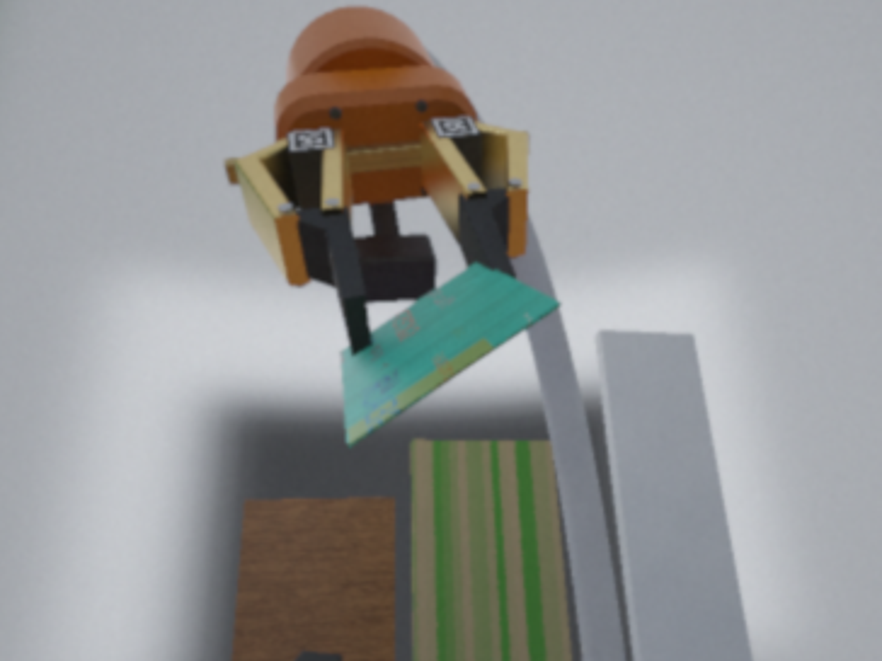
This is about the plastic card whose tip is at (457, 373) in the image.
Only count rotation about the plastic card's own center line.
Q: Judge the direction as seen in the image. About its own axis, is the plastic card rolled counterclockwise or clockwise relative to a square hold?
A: counterclockwise
